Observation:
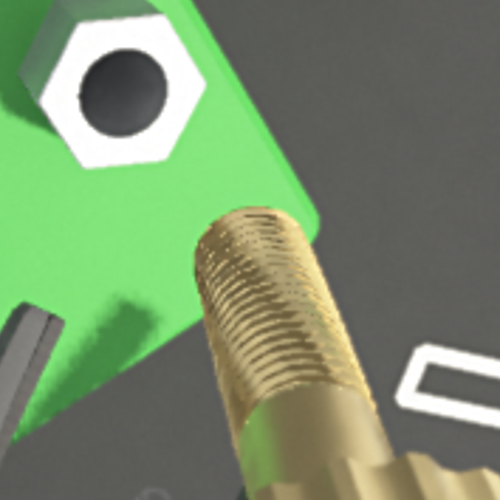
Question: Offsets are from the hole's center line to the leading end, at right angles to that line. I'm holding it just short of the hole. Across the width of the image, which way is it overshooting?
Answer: To the left.
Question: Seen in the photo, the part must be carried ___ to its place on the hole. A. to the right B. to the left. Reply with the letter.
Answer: A
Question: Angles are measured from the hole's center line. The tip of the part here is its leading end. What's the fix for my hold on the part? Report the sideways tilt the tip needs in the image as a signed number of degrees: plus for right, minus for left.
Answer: -11°
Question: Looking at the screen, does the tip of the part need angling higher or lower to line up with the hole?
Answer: Lower
